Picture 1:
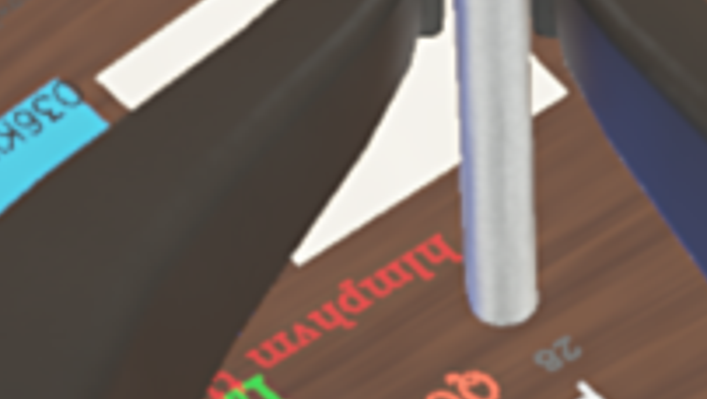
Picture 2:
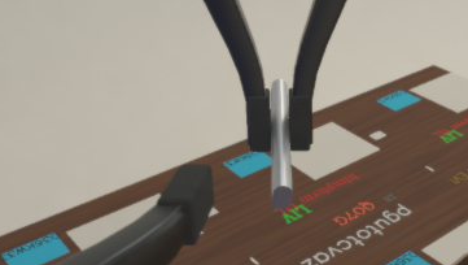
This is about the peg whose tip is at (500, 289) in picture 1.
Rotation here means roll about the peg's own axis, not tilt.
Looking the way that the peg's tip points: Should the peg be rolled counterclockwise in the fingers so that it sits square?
no
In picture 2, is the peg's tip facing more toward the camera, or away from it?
toward
